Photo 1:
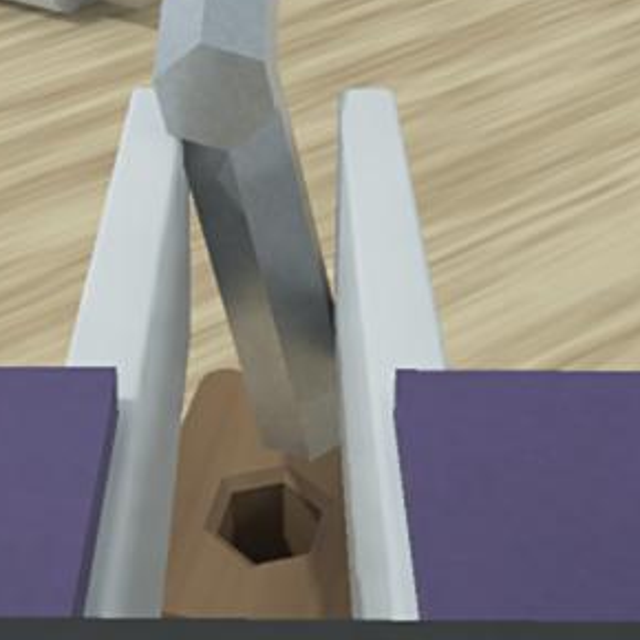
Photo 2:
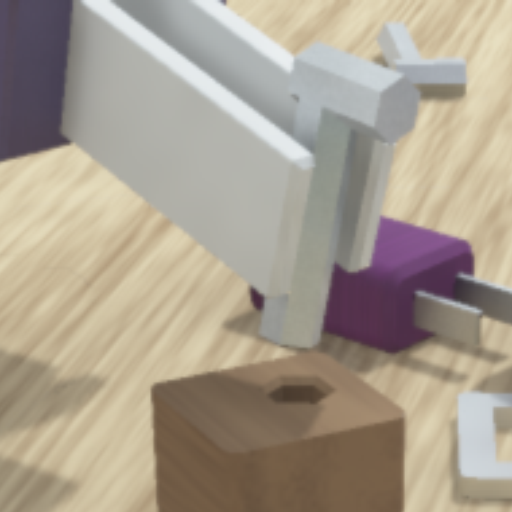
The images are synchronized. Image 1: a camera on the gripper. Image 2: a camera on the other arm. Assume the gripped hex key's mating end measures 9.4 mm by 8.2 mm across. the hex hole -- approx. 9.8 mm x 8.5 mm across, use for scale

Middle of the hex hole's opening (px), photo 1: (270, 514)
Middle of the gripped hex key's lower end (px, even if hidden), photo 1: (311, 426)
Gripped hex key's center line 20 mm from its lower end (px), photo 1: (264, 244)
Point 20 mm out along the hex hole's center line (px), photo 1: (271, 349)
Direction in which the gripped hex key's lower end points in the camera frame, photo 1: [0.20, 0.83, 0.53]
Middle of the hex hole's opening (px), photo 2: (297, 389)
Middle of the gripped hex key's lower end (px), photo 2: (288, 341)
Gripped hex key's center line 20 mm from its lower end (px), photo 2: (312, 206)
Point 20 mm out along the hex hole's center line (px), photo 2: (296, 261)
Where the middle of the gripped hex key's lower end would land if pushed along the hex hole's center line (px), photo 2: (289, 399)
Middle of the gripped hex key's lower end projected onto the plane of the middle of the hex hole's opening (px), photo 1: (309, 497)

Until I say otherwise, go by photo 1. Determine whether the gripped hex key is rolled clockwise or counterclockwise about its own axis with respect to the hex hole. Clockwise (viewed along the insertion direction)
Counterclockwise

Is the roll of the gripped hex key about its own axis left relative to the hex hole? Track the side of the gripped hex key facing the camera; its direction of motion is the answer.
No

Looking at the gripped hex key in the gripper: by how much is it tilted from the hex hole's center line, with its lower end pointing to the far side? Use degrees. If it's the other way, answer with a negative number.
-2.6

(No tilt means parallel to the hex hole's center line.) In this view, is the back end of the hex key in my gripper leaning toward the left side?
Yes

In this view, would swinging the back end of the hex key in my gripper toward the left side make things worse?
Yes

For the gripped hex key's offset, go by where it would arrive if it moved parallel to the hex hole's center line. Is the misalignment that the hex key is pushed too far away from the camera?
Yes

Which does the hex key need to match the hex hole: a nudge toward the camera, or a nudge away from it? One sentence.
It needs a nudge toward the camera.
